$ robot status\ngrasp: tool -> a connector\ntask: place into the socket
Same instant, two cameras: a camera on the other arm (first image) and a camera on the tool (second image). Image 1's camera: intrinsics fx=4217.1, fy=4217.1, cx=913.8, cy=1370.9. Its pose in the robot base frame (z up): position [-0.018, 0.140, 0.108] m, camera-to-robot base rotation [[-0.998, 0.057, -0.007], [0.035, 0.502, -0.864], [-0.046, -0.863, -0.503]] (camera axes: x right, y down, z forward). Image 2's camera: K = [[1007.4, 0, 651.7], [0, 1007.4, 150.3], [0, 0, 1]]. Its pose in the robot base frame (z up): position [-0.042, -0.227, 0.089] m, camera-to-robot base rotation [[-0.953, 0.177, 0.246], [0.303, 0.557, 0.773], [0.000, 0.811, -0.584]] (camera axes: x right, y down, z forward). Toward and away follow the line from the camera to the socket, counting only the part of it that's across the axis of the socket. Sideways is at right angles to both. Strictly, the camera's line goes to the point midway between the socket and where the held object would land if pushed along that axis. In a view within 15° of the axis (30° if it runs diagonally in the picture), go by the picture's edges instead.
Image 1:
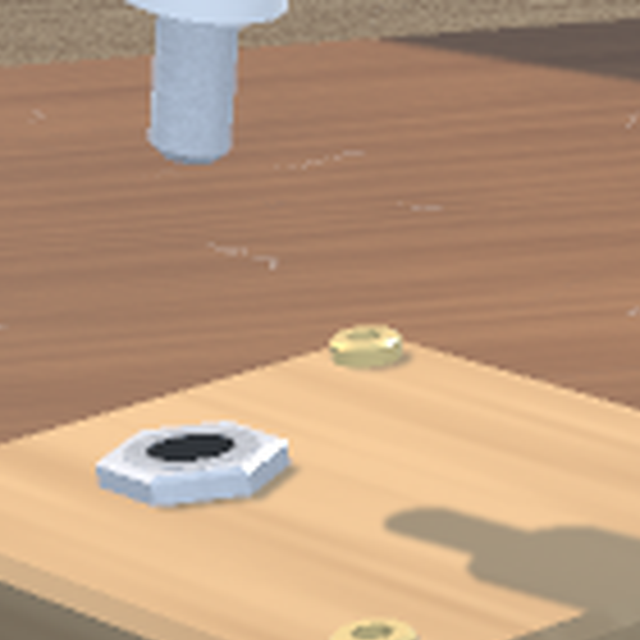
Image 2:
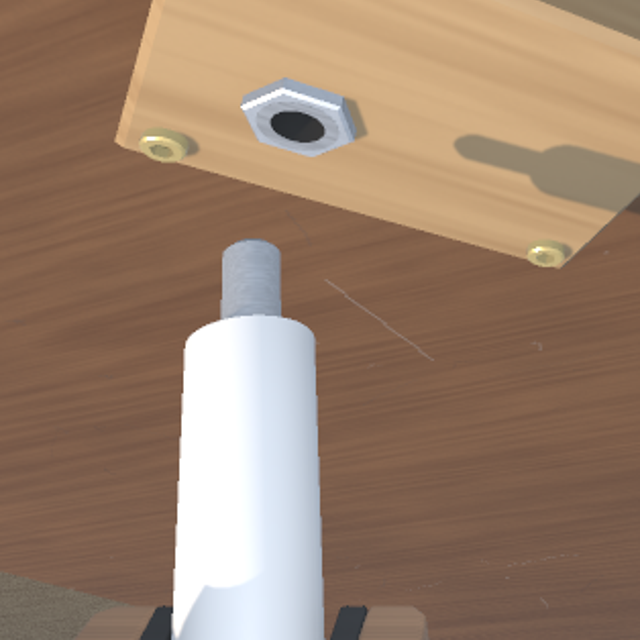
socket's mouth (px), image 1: [191, 448]
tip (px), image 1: [188, 154]
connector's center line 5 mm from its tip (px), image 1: [193, 83]
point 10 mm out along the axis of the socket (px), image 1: [172, 307]
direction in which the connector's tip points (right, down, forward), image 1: [-0.16, 0.82, 0.55]
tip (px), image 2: [251, 248]
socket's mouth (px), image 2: [297, 126]
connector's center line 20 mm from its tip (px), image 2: [250, 432]
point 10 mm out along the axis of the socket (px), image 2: [279, 197]
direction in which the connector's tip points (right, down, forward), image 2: [-0.22, -0.80, 0.56]
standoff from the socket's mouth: 19.2 mm
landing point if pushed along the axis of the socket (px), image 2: [290, 102]
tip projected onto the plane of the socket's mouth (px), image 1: [224, 428]
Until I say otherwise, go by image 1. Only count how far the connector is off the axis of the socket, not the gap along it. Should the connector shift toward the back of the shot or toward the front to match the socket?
Toward the front
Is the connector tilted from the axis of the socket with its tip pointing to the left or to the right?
left
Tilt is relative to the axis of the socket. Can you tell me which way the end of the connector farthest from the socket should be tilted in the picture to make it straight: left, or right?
Left
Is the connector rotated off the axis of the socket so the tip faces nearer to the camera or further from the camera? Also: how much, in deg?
6 degrees further
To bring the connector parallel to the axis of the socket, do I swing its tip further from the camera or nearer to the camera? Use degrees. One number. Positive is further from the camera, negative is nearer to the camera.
-6
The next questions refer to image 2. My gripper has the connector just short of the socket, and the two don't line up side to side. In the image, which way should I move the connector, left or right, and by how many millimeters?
Right, 1.4 mm
